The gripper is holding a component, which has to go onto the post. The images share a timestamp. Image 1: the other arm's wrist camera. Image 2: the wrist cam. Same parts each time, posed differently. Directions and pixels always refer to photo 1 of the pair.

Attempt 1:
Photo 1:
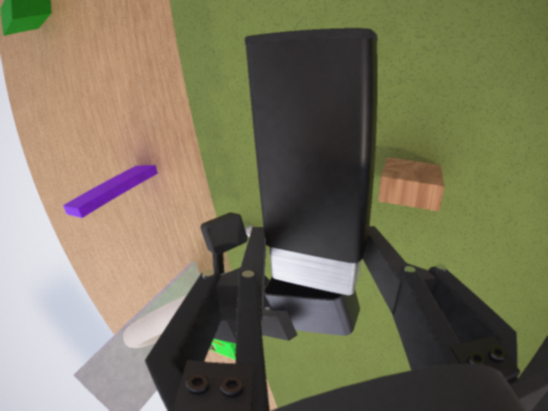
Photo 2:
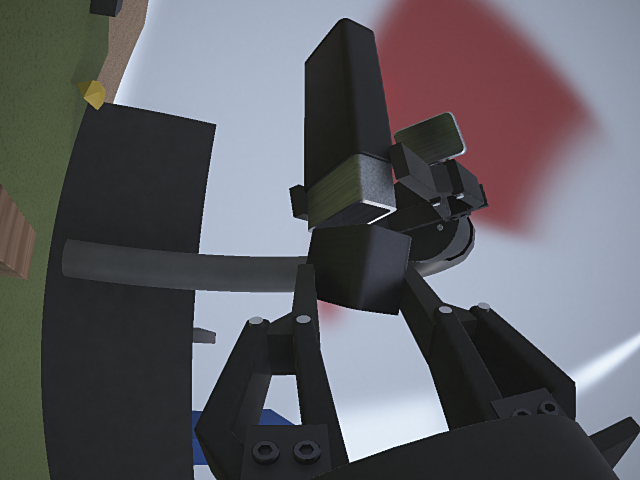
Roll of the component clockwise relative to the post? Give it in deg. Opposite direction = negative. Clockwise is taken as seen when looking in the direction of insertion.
-1
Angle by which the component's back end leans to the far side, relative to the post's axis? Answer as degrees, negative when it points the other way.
0
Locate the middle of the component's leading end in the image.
[305, 281]
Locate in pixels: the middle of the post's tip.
[316, 273]
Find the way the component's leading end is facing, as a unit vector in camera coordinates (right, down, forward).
[-0.34, -0.84, -0.41]

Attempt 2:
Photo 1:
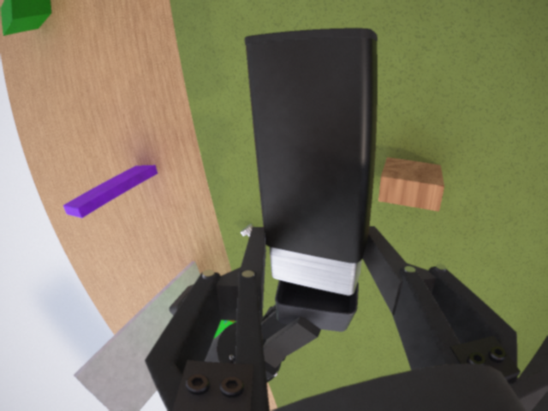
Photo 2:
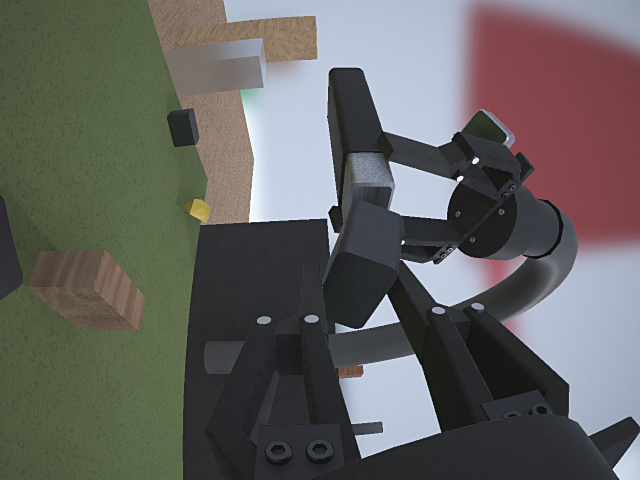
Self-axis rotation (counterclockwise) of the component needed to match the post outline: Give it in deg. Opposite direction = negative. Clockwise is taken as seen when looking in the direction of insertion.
+12
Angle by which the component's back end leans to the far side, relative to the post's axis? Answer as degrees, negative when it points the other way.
+19
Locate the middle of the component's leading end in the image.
[317, 291]
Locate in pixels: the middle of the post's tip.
[316, 273]
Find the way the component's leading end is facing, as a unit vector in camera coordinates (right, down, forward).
[-0.05, -0.67, -0.74]
